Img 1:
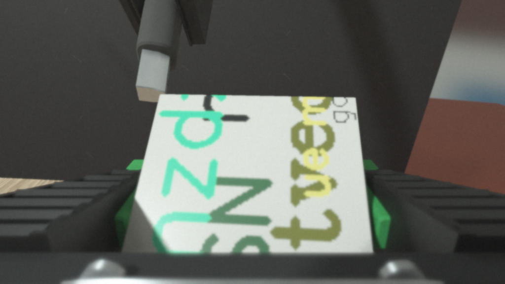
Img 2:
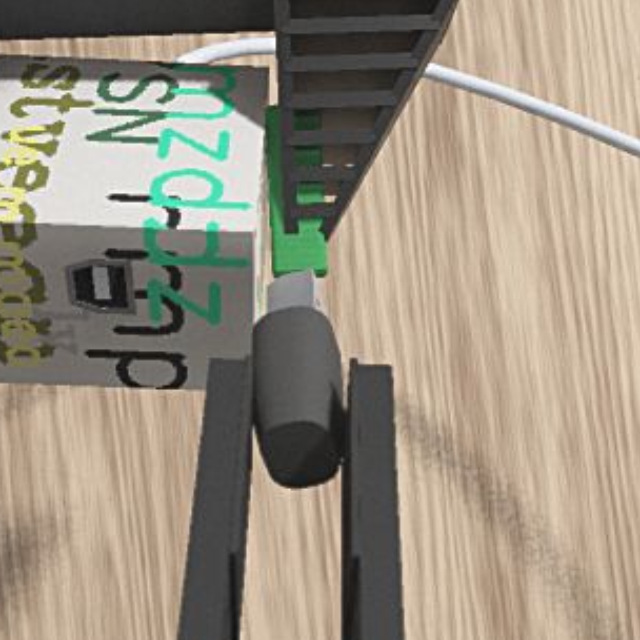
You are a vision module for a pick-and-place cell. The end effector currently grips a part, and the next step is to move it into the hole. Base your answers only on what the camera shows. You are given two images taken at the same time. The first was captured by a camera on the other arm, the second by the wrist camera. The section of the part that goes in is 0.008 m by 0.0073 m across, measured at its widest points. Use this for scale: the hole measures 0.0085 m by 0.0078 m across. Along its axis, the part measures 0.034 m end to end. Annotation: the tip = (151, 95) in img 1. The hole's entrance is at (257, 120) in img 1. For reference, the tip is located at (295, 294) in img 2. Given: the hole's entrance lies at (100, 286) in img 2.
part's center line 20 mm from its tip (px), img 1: (160, 36)
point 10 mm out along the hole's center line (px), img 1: (259, 91)
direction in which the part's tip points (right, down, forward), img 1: [-0.01, 0.93, -0.36]
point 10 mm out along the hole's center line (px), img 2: (90, 331)
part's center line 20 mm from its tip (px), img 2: (297, 381)
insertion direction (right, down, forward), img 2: [0.00, -0.70, 0.72]
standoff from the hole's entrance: 4.8 mm
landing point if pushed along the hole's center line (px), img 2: (296, 273)
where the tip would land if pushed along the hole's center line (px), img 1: (147, 110)
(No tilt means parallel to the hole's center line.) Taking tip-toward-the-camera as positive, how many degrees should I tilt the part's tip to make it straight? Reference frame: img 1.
5 degrees
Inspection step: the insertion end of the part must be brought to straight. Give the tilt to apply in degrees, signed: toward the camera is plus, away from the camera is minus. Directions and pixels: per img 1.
5°
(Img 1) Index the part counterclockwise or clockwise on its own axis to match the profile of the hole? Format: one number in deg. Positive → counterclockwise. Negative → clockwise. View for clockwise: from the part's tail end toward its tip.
-17
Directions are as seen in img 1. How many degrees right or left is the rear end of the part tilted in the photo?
4° left.
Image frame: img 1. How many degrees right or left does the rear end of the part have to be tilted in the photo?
4° right.
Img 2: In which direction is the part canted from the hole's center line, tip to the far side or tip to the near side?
far side
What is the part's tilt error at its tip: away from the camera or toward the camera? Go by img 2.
The tip is off by 6° away from the camera.
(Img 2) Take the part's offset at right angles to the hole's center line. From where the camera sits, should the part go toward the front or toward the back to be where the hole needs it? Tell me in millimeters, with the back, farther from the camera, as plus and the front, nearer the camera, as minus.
+8.1 mm
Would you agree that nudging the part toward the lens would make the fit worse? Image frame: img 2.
Yes
